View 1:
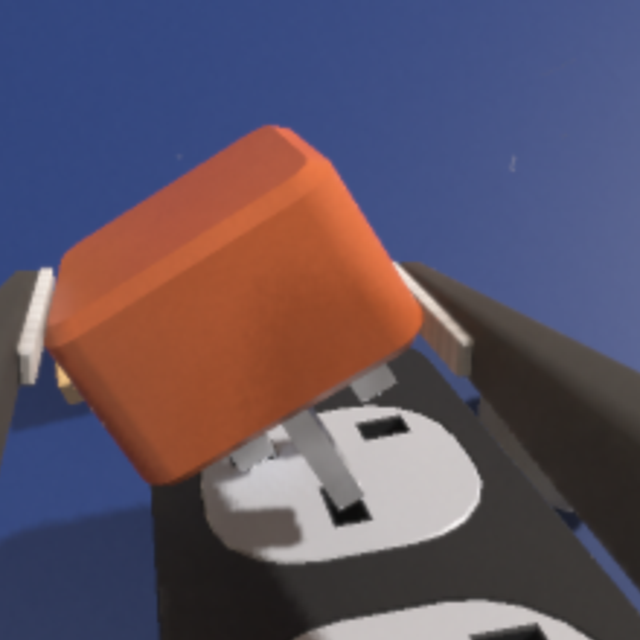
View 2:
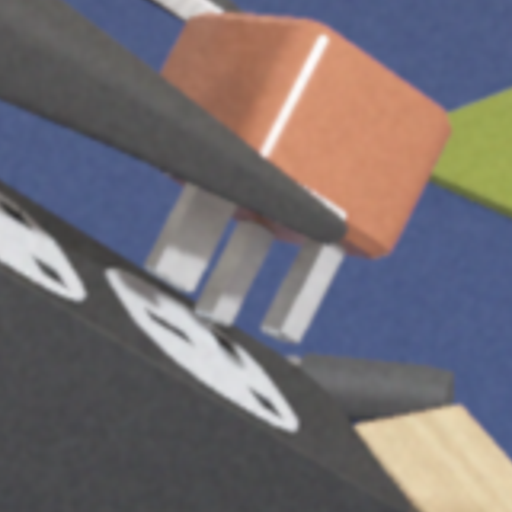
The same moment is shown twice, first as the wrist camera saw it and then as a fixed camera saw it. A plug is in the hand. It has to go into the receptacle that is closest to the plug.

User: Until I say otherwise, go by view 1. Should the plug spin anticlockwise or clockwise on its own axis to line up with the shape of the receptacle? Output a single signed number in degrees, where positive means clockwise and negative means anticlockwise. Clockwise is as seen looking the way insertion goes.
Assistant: 0.1

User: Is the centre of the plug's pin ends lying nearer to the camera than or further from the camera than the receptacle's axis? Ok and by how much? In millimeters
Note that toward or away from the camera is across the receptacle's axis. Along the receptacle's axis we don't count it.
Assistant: 5 mm nearer

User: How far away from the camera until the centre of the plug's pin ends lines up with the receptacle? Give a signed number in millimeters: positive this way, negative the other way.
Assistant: 5

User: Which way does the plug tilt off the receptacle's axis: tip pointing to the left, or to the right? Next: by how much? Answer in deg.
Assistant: 20.8° right
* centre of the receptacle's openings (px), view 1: (331, 473)
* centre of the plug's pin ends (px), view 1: (332, 457)
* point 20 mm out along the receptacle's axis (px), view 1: (310, 357)
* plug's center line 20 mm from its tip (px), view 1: (261, 352)
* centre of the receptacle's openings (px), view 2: (202, 347)
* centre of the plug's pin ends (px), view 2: (201, 301)
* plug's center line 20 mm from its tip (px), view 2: (256, 194)
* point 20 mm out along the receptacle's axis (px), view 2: (276, 252)
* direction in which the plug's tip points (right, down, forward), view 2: [-0.45, 0.89, -0.07]
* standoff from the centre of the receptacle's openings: 6 mm
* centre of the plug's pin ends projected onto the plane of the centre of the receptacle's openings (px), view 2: (178, 331)
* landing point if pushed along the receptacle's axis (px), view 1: (339, 494)

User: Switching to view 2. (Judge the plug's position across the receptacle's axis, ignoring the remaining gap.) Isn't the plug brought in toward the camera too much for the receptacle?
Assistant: Yes

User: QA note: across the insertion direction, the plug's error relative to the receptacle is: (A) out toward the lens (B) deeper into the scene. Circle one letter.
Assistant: A
